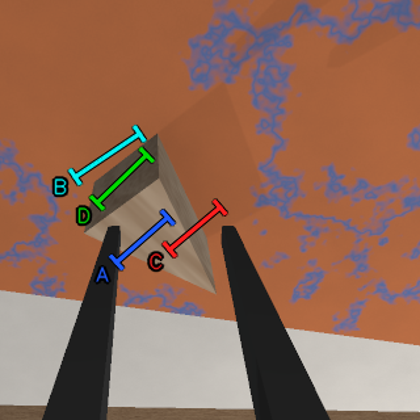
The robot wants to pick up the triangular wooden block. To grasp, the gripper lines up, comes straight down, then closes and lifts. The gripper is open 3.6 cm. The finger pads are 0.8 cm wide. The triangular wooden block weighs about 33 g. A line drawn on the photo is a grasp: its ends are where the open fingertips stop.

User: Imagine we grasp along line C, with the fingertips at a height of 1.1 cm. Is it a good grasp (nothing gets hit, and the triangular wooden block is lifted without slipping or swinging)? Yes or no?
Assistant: Yes
